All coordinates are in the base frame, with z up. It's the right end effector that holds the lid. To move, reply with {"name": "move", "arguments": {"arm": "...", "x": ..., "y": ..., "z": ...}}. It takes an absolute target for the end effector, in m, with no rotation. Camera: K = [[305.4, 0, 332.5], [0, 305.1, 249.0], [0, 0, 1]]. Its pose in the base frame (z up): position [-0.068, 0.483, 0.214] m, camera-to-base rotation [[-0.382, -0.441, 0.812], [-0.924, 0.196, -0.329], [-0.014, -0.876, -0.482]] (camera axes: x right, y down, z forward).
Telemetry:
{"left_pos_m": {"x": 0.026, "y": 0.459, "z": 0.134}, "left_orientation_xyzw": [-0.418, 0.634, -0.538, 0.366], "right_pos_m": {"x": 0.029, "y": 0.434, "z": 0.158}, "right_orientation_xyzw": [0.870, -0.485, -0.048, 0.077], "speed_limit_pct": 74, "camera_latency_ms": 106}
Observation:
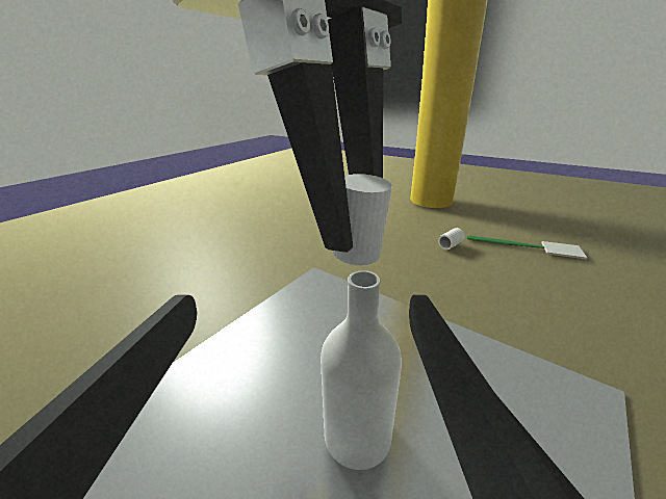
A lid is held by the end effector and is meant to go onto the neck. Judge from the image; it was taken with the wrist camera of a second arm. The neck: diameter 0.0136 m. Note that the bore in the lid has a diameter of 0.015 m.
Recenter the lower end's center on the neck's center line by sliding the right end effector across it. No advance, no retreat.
{"name": "move", "arguments": {"arm": "right", "x": 0.025, "y": 0.432, "z": 0.158}}

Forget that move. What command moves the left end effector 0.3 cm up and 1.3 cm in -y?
{"name": "move", "arguments": {"arm": "left", "x": 0.026, "y": 0.446, "z": 0.137}}
